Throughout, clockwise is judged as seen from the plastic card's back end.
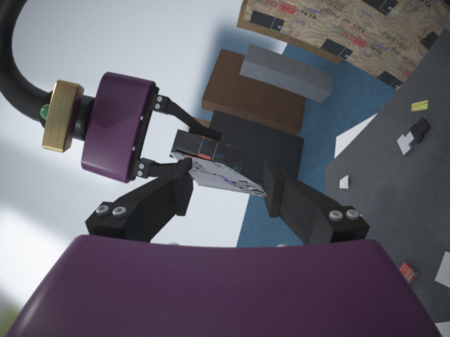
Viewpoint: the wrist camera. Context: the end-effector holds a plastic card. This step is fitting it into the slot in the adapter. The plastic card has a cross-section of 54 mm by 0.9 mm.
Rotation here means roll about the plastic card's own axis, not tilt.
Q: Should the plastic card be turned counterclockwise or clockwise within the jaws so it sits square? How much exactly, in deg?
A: 17° counterclockwise
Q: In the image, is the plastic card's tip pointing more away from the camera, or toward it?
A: Away
